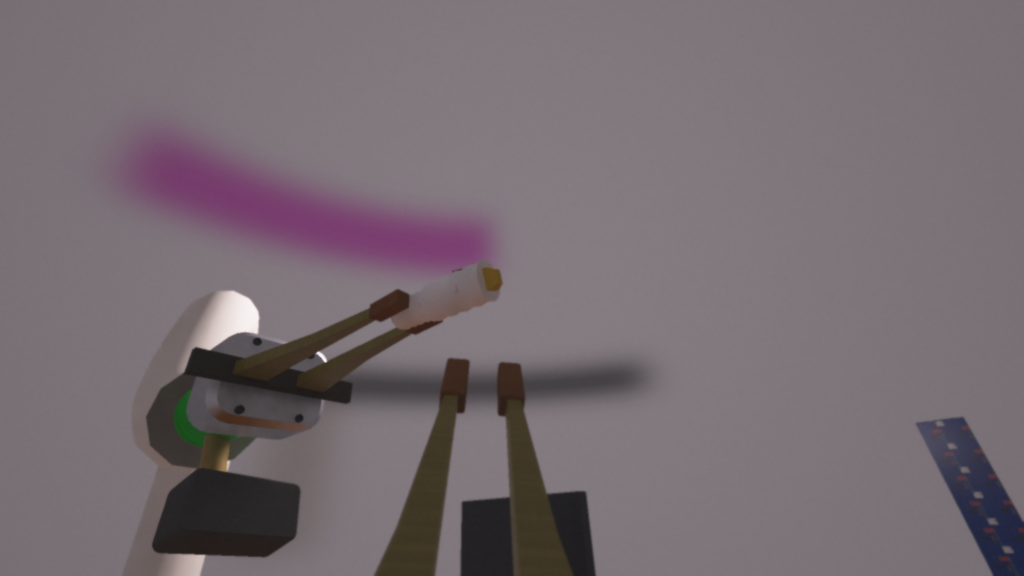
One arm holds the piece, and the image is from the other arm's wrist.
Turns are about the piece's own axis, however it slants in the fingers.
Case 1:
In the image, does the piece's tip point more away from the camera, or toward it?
toward
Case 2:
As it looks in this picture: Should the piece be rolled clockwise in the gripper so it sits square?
yes
